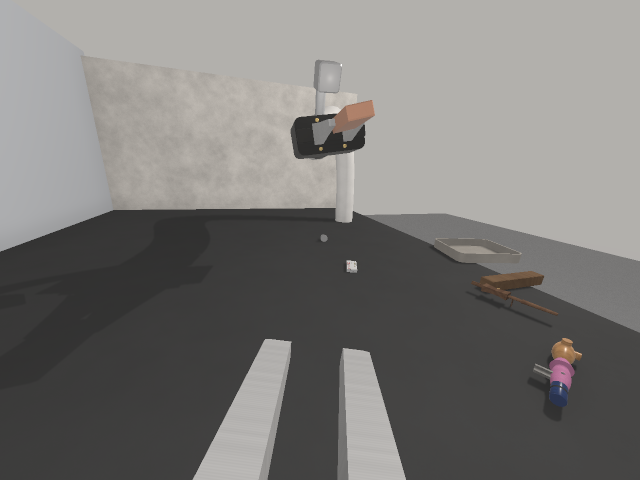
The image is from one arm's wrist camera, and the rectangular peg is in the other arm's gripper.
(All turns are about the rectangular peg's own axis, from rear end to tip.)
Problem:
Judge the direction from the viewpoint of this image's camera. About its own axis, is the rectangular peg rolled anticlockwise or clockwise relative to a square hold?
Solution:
anticlockwise
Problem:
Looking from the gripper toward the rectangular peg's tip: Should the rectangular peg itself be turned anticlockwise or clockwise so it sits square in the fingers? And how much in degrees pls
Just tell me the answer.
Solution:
anticlockwise, 6.0°
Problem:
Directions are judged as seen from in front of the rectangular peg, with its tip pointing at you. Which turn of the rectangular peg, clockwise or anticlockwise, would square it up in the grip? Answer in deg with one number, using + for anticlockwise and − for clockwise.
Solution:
-6.0
